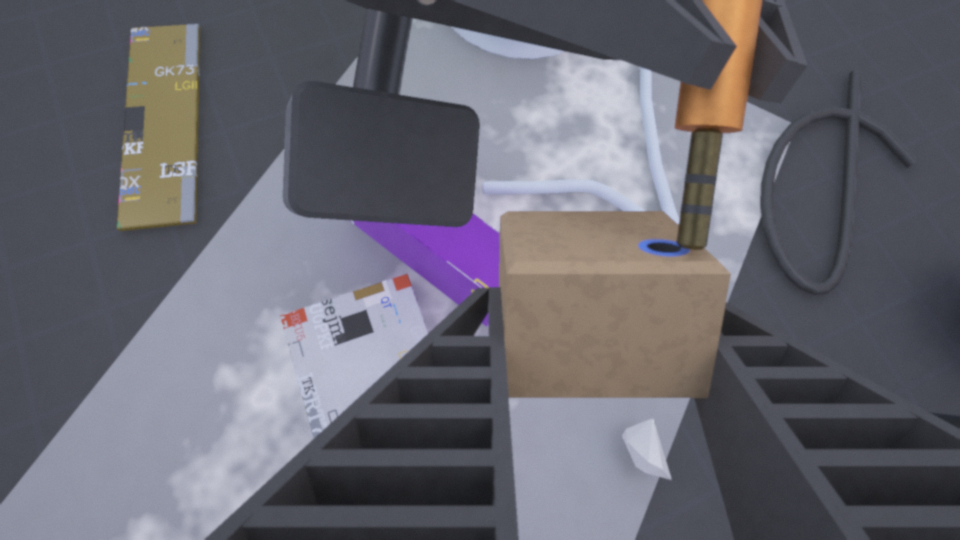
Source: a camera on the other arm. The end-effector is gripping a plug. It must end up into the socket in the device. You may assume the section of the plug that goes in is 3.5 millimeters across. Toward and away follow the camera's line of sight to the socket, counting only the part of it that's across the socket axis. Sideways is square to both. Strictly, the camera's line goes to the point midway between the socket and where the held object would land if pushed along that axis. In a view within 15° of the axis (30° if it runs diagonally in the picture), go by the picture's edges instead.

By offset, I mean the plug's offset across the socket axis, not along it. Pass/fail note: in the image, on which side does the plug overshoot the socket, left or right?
Right
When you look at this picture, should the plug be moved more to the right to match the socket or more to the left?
left
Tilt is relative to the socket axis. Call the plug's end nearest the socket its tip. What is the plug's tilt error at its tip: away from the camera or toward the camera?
The tip is off by 15° toward the camera.
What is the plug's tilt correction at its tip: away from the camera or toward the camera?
The tip needs 15° away from the camera.
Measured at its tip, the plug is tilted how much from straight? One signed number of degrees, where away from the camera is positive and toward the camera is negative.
-15°
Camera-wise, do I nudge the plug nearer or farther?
farther
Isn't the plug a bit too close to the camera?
Yes
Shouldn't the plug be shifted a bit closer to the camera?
No
